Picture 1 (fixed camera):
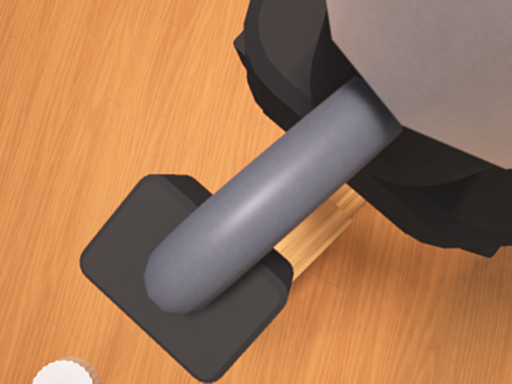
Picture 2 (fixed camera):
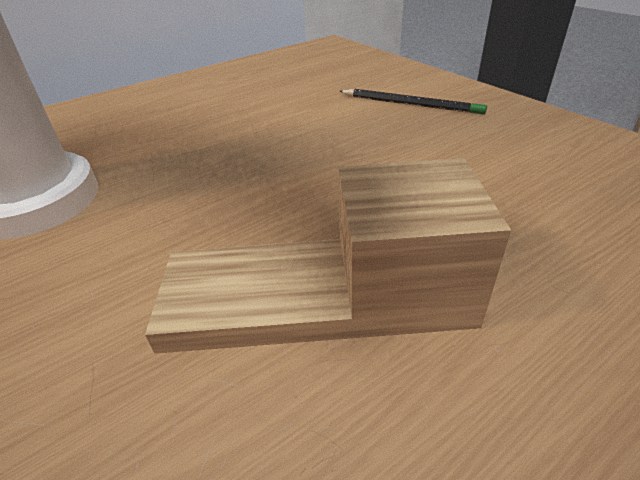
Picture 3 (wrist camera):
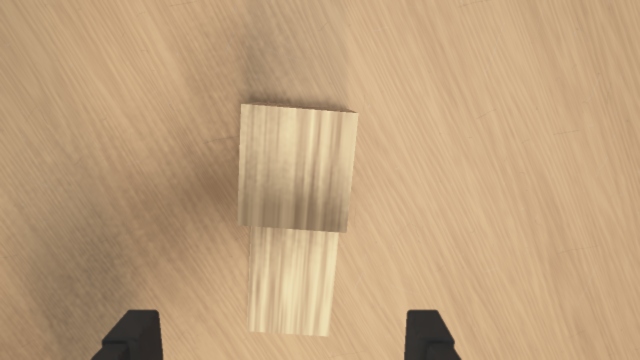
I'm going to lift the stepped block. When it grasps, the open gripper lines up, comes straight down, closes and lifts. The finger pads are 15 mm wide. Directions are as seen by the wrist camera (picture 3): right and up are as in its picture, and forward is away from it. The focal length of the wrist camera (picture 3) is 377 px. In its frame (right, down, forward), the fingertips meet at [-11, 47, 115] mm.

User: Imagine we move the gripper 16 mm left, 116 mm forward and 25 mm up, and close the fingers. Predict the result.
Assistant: A finger hits the stepped block on the way in.

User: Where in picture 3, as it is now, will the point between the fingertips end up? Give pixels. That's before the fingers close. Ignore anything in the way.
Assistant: [276, 216]

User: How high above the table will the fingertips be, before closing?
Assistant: 36 mm
